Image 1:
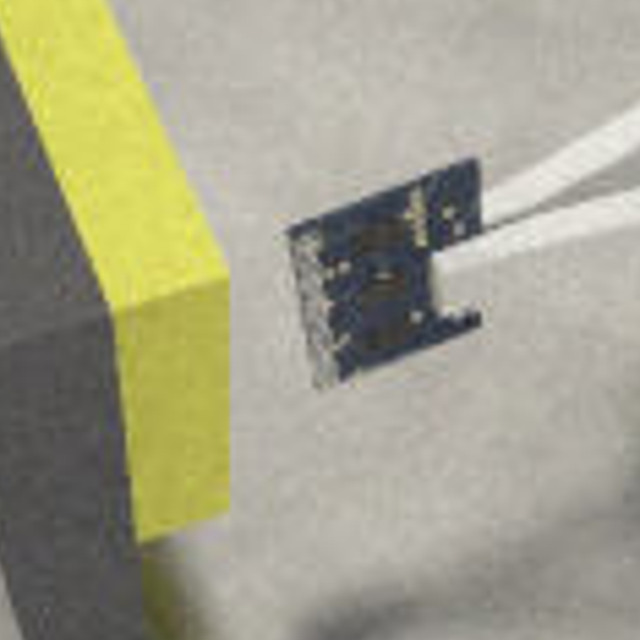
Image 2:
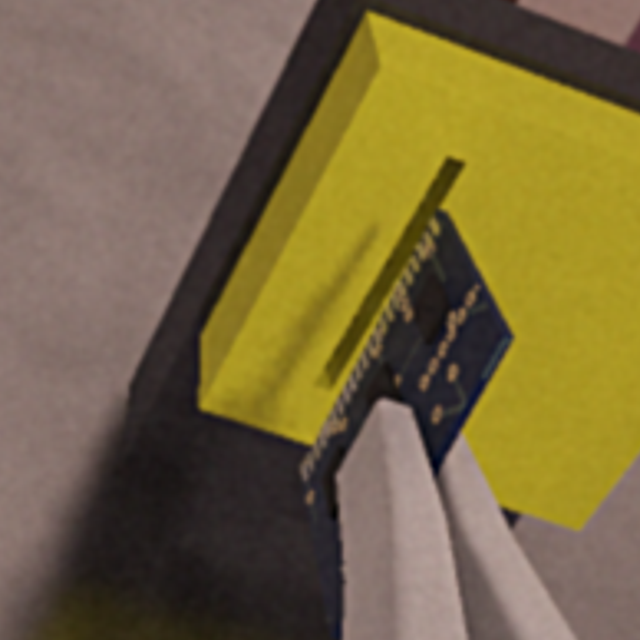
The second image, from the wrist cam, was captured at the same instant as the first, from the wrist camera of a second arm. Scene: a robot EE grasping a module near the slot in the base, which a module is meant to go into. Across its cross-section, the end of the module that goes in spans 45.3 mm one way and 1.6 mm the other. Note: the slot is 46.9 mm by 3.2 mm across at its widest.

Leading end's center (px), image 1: (302, 316)
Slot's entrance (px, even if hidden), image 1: (195, 323)
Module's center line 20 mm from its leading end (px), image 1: (415, 272)
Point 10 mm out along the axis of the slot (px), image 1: (253, 306)
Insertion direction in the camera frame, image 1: [-0.94, 0.30, -0.18]
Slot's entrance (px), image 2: (385, 280)
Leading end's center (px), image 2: (370, 344)
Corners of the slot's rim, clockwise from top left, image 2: (447, 155), (467, 162), (331, 391), (313, 385)
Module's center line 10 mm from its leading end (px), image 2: (384, 386)
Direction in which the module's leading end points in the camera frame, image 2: [-0.02, -0.33, 0.95]
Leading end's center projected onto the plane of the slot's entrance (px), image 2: (358, 270)
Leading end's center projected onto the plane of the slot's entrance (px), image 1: (205, 345)

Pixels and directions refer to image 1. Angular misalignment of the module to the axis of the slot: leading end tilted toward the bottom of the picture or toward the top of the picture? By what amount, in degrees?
Down, 4.9 deg

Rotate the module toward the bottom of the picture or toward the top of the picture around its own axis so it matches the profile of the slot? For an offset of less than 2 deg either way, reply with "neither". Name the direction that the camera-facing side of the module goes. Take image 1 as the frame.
neither

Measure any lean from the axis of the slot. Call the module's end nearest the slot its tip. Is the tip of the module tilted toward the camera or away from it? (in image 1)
away

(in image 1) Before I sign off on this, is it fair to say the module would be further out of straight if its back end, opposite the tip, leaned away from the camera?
No

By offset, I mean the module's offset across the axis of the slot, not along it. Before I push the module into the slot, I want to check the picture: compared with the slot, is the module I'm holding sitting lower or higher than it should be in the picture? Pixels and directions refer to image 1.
lower

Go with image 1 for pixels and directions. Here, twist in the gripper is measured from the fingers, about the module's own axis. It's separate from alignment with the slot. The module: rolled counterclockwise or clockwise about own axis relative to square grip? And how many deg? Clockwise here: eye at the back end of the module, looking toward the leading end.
0.0 deg

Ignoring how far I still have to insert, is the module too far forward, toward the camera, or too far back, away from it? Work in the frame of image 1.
It's too far forward.

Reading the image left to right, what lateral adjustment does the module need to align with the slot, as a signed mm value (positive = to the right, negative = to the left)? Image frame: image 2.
+3.9 mm

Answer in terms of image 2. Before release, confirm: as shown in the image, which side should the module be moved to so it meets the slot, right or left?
Right
